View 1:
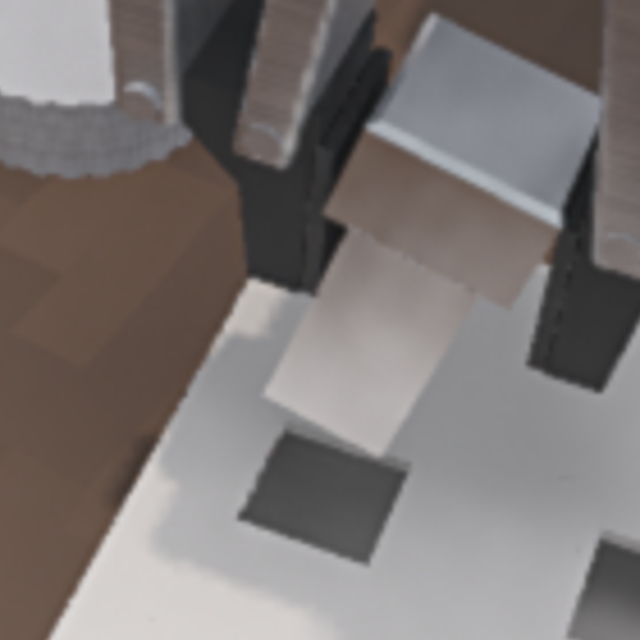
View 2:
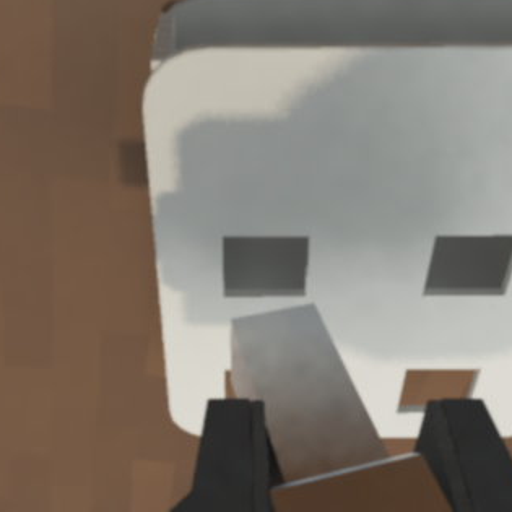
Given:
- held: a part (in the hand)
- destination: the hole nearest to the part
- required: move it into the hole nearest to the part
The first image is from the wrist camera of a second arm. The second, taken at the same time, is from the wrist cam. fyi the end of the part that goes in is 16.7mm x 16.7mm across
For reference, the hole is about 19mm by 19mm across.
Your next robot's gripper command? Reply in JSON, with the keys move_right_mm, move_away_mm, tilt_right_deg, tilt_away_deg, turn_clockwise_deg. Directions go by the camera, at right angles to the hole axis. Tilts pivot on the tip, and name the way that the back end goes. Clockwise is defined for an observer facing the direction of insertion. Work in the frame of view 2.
{"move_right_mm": -0.2, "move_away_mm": 1.6, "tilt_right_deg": -14, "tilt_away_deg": 3, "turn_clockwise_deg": 0}
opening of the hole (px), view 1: (324, 490)
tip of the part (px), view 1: (342, 384)
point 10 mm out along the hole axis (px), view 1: (331, 445)
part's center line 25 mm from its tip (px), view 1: (412, 261)
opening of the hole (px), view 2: (265, 267)
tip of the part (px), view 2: (271, 340)
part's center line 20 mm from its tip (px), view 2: (305, 428)
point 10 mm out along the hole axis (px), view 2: (267, 302)
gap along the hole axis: 20.9 mm
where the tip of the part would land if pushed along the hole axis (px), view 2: (266, 262)
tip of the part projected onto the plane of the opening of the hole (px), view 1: (329, 482)
